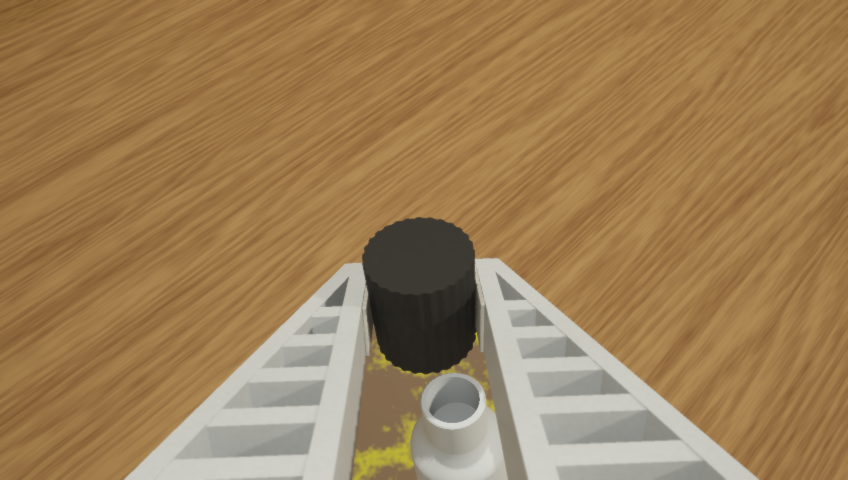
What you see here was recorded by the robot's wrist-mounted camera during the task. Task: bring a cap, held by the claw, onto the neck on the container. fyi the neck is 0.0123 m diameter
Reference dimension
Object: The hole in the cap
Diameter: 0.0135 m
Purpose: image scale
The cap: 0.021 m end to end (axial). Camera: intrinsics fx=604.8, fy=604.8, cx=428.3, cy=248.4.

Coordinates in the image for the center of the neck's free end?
(452, 399)

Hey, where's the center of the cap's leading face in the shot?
(426, 333)

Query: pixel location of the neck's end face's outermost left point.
(420, 404)

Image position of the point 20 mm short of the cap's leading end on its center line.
(418, 256)

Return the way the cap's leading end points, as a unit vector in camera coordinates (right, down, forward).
[0.06, 0.73, 0.68]

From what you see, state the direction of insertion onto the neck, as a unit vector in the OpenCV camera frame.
[0.10, 0.73, 0.67]

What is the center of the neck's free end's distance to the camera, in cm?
11.6 cm

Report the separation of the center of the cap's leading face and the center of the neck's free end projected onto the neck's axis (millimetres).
8.3 mm

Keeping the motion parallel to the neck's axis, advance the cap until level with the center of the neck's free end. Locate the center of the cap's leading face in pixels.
(430, 359)

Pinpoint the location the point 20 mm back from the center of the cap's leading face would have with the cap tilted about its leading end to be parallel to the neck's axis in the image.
(414, 256)

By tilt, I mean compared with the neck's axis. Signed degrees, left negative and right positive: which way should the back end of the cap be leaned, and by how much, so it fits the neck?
-2°

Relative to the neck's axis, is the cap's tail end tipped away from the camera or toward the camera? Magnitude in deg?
toward, 1°

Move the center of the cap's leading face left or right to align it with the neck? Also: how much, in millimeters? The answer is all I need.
right, 3.1 mm

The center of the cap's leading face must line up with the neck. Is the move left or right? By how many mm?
right, 3.1 mm

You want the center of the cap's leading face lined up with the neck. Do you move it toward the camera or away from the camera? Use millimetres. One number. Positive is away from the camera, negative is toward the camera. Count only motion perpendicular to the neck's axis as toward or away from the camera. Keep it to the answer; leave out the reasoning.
-9.8

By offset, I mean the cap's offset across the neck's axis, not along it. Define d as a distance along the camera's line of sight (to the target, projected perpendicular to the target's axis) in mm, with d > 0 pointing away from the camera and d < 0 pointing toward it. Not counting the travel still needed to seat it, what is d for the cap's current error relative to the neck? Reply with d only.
9.8
